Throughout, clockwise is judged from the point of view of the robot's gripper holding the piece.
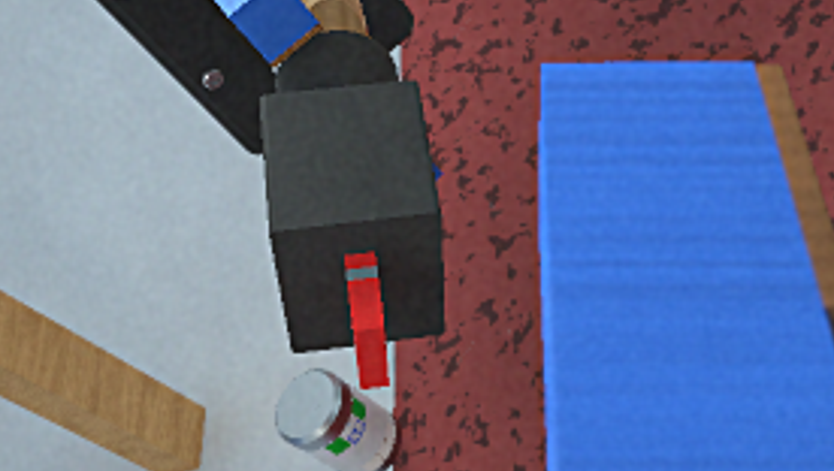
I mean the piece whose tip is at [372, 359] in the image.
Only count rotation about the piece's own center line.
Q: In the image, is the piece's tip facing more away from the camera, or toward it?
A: toward

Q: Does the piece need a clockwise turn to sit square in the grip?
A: yes

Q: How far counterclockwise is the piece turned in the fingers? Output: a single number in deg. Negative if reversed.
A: 26
